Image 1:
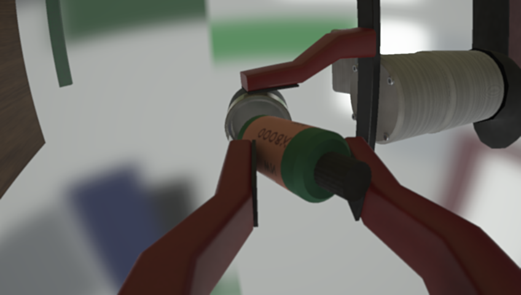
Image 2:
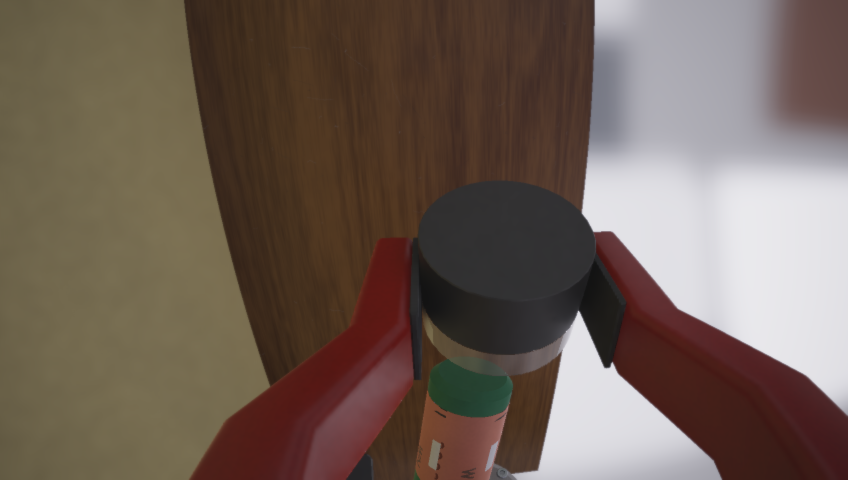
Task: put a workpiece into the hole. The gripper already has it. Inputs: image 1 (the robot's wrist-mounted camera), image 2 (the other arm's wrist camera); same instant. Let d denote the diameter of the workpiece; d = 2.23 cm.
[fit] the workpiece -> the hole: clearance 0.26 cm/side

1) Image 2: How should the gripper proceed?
Tilt the workpiece's back end 4.1° right and 28.8° away from the camera, pivoting on its leading end. Move the workpiece 5 mm right. Then slide it straight in.
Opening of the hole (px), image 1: (258, 128)
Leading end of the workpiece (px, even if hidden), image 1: (259, 140)
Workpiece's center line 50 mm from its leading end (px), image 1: (343, 176)
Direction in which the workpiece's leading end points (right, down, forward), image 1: [-0.46, -0.21, 0.86]
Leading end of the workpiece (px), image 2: (472, 373)
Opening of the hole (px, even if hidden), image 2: (498, 312)
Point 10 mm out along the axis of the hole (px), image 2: (494, 338)
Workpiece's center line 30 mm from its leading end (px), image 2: (455, 458)
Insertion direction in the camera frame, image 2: [-0.04, -0.74, -0.67]
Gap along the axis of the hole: 25 mm
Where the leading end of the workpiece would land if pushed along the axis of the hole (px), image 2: (477, 314)
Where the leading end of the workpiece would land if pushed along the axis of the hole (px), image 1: (258, 119)
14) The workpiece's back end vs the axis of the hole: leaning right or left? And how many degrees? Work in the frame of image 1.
Right, 26.9°
